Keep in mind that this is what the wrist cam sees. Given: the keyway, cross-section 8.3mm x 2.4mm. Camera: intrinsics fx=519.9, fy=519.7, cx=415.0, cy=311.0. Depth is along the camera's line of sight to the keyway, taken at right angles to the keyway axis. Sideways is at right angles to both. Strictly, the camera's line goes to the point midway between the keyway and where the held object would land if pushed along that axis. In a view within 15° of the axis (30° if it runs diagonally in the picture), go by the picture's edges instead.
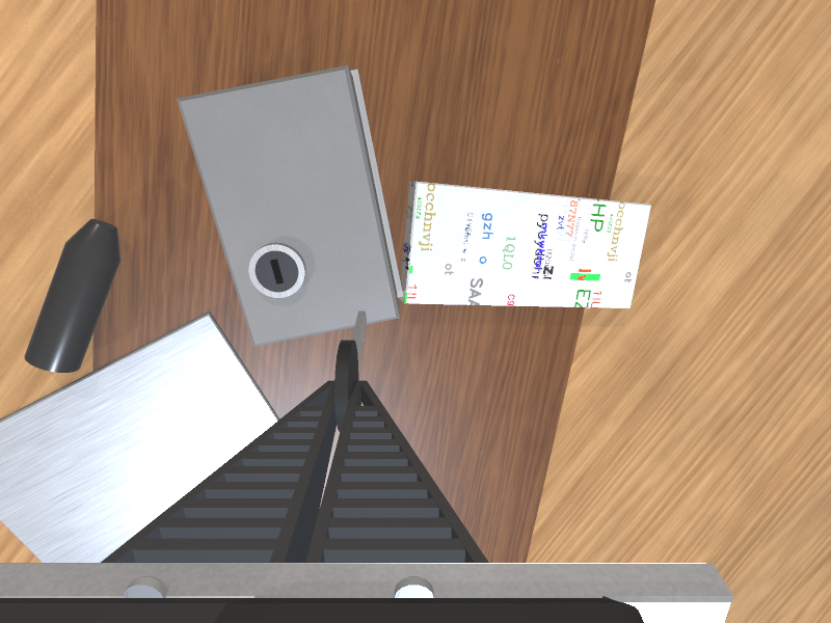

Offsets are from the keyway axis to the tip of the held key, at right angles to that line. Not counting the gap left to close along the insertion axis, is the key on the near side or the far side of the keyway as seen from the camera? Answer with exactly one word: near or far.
far
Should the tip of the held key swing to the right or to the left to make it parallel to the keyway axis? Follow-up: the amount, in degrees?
left, 2°
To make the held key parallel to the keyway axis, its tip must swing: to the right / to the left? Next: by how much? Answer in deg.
left, 2°
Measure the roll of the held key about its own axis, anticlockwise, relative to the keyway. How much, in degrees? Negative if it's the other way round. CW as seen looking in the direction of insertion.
-10
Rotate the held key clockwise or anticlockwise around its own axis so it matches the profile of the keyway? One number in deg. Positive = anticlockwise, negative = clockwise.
10
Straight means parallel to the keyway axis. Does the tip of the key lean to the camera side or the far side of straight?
It leans to the camera side, by 5°.
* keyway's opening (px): [276, 271]
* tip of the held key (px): [363, 318]
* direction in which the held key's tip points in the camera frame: [0.00, -0.39, 0.92]
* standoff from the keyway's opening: 6.4 mm
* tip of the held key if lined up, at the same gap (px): [273, 276]
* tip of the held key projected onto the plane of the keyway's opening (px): [363, 312]
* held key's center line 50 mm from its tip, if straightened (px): [357, 387]
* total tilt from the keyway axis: 6°
